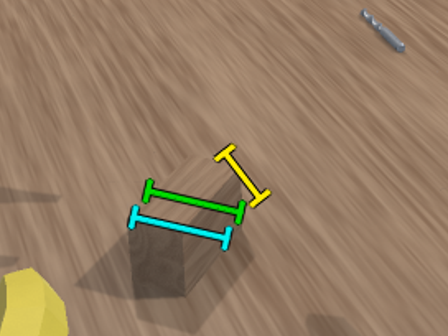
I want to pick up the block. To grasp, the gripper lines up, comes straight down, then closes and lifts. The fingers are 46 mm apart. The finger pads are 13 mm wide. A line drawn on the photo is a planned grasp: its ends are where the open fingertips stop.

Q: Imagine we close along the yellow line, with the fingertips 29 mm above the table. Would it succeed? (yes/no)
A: no
